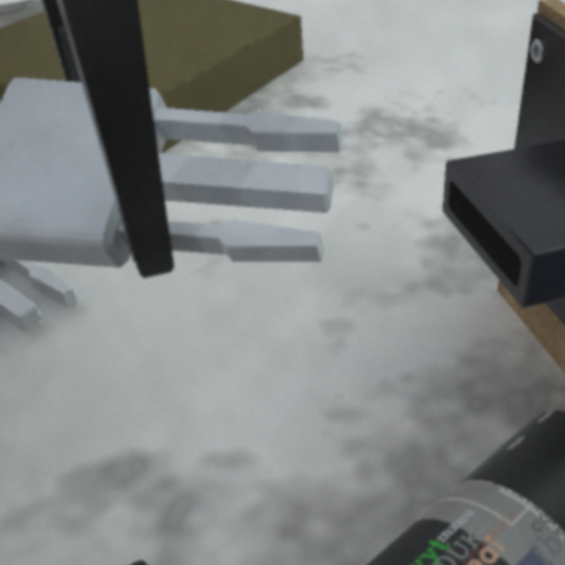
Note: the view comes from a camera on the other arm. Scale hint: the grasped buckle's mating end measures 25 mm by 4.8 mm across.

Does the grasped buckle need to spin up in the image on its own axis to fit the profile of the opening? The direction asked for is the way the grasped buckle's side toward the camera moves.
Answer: Yes
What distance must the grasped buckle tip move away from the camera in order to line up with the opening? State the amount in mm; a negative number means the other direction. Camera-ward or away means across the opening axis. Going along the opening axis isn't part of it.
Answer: +6.5
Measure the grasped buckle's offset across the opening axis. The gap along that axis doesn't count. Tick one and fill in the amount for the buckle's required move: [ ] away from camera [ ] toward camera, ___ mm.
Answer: Away from camera, 6.5 mm
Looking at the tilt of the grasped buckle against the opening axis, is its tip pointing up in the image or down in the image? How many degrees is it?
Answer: 15° down
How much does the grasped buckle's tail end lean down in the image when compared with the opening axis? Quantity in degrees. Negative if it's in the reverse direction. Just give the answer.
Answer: -15
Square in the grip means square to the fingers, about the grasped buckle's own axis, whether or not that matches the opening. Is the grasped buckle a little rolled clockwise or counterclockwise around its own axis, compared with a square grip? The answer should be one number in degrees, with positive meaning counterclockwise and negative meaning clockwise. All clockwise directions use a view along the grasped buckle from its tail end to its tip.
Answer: -25
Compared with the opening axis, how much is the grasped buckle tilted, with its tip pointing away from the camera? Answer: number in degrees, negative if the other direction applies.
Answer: -25
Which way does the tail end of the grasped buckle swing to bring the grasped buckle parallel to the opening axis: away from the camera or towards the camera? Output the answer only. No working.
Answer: Towards
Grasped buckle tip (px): (330, 190)
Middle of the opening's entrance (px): (482, 231)
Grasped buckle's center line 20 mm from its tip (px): (196, 179)
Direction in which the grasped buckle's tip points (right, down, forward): [1.00, 0.07, 0.01]
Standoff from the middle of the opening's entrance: 26.5 mm
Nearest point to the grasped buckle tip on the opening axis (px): (335, 263)
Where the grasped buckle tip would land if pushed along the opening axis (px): (486, 162)
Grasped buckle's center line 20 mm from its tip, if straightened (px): (192, 214)
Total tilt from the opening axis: 30°
